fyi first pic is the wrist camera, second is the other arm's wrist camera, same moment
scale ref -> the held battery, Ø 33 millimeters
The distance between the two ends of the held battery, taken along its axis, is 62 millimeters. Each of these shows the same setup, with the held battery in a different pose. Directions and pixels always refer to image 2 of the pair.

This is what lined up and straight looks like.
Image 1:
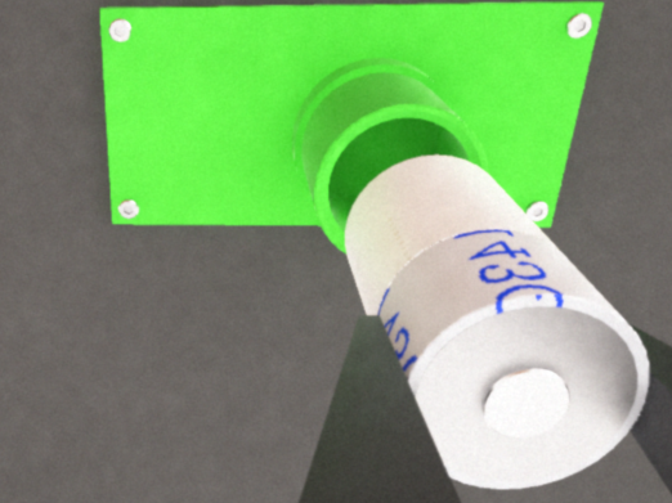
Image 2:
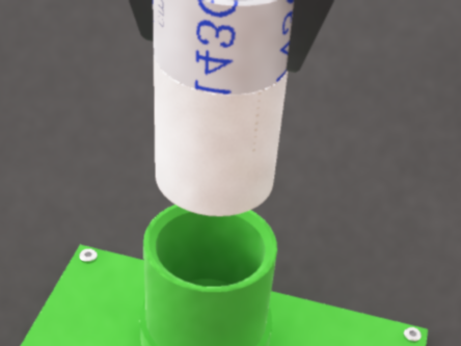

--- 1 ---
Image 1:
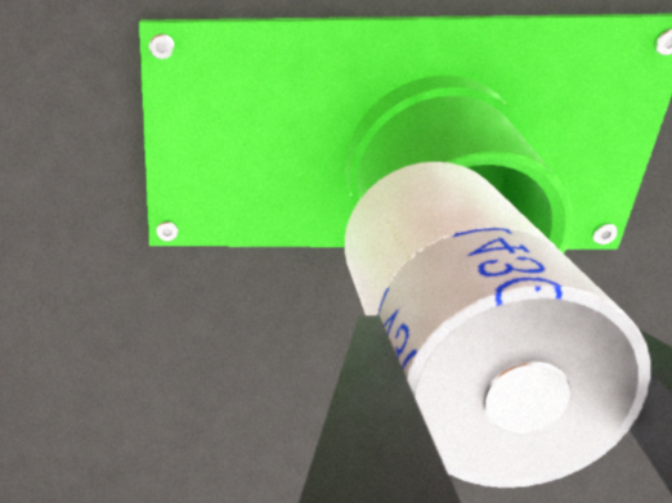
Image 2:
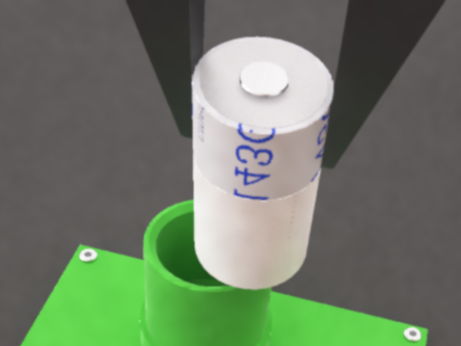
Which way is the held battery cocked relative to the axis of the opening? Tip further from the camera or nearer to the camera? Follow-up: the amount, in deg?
further, 7.9°
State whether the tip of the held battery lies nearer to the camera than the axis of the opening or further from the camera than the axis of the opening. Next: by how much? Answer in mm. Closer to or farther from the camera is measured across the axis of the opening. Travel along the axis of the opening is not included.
nearer, 6.8 mm

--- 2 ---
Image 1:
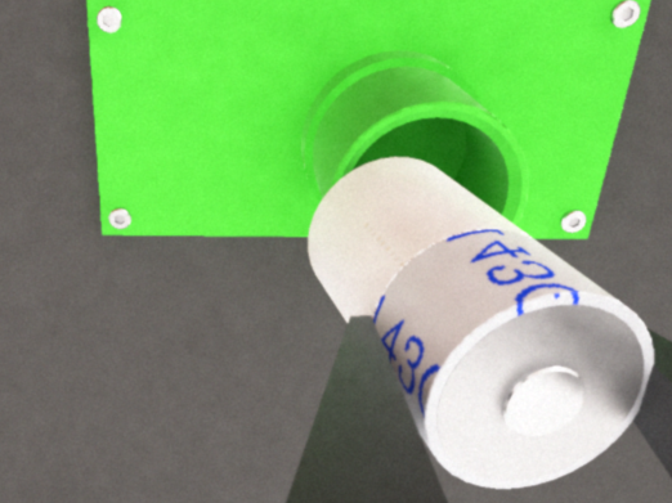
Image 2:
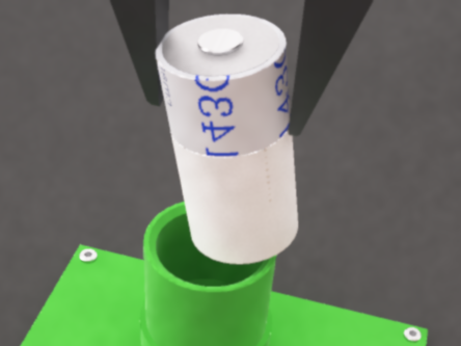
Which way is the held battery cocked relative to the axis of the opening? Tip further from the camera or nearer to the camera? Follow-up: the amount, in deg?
nearer, 1.8°
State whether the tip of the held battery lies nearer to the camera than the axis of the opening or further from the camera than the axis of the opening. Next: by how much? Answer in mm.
further, 4.1 mm

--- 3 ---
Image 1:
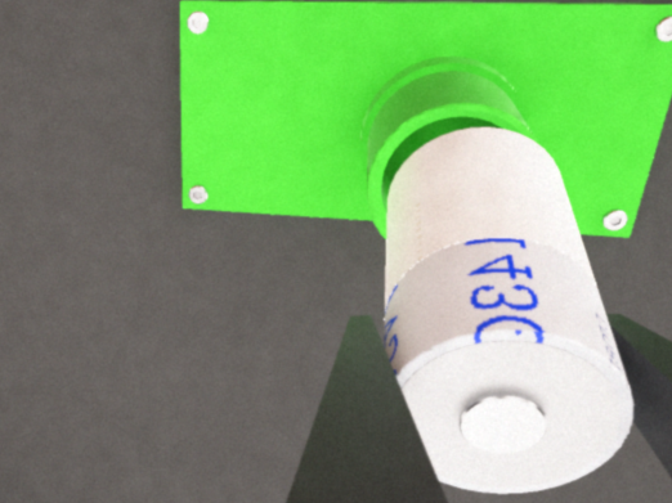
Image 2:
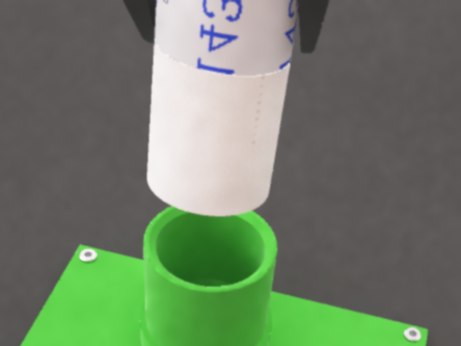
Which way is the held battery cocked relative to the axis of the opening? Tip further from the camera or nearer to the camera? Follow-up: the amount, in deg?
nearer, 9.5°
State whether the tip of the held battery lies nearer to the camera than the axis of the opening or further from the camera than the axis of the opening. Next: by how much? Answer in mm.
nearer, 7.3 mm

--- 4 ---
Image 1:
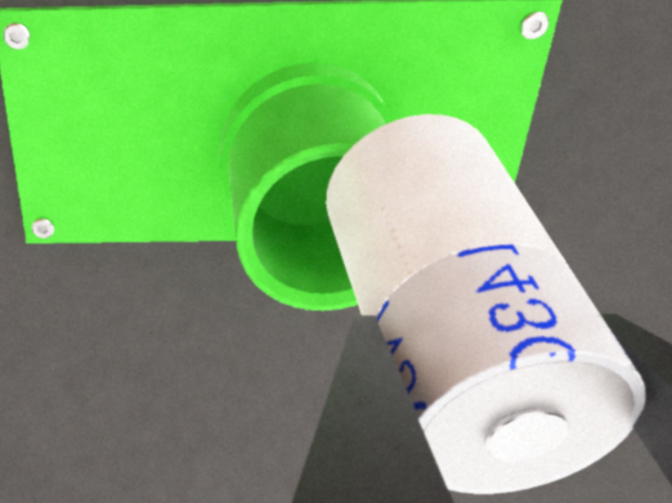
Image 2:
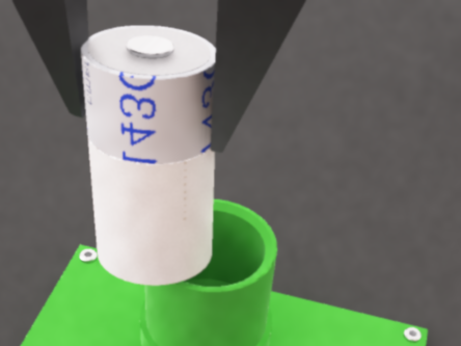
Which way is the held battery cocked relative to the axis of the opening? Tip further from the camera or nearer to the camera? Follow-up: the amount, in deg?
nearer, 9.3°
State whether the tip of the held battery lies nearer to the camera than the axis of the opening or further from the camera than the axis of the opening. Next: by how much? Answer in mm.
nearer, 7.6 mm
